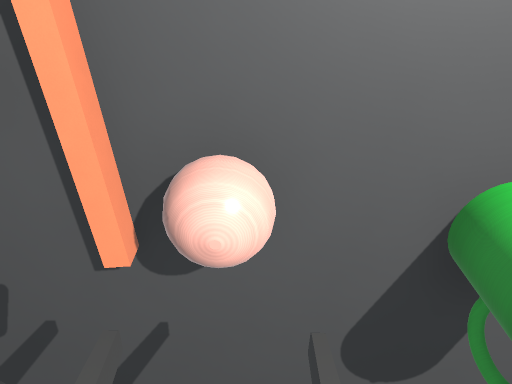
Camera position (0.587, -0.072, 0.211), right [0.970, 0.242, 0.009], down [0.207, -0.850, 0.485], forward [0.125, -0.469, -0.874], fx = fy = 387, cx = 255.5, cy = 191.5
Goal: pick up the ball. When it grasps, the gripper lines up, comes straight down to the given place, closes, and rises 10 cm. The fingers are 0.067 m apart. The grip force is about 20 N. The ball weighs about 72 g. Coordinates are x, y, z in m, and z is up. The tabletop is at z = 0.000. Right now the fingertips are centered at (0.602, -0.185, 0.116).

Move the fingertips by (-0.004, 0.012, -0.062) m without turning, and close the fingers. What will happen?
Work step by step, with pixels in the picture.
Open fingertips: (153, 214) and (292, 217)
Their height above the table: 0.054 m
Way in: clear.
The fingers overlap it by 0.006 m from their tips.
They meet a corner or a slope.
That's too steep for friction to hold.
Answer: It slips out of the fingers as they lift.
